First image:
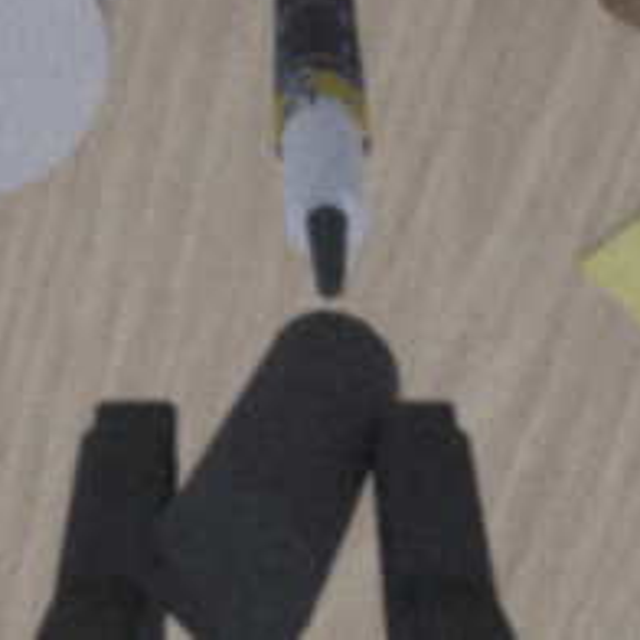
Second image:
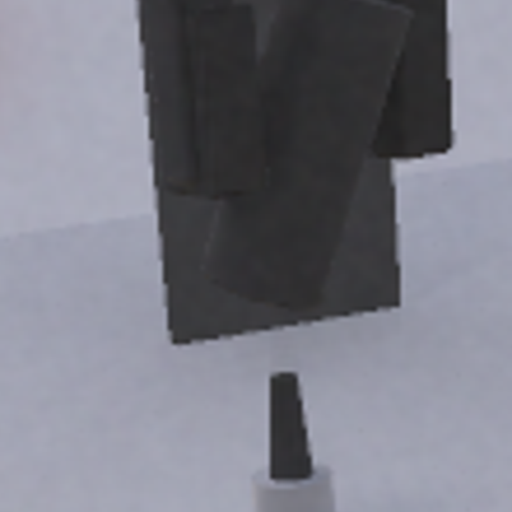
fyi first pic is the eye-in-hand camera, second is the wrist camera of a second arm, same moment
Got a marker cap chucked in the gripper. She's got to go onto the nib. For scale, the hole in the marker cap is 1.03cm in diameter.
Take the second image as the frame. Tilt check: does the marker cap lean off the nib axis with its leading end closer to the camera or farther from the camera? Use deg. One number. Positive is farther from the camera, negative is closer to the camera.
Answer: 1
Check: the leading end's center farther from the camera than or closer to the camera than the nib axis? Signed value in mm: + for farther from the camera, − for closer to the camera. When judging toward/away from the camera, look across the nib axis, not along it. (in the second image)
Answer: 2.4
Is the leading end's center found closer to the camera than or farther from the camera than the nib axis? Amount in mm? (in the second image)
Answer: 2.4 mm farther
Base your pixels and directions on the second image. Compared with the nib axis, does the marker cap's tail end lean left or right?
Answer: right
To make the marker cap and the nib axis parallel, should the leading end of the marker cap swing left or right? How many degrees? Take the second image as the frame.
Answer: 21° right
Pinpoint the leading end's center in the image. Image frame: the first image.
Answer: (334, 375)
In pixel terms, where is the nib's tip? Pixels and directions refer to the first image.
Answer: (330, 287)
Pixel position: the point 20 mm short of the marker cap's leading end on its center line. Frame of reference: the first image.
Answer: (274, 492)
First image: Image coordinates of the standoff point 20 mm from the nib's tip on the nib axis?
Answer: (339, 436)
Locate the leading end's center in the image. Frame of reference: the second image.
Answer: (260, 287)
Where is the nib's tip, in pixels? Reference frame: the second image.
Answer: (283, 376)
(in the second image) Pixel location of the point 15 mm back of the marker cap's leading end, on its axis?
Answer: (302, 147)
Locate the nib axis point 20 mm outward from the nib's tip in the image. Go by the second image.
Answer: (268, 183)
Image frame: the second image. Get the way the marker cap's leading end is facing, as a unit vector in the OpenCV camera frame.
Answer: [-0.27, 0.91, 0.31]
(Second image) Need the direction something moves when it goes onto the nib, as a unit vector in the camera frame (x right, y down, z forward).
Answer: [0.09, 0.95, 0.29]
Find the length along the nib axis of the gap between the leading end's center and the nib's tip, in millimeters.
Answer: 9.0
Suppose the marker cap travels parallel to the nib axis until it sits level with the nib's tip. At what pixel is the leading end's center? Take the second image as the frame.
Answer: (267, 371)
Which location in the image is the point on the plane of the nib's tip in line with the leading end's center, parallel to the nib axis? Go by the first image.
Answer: (330, 312)
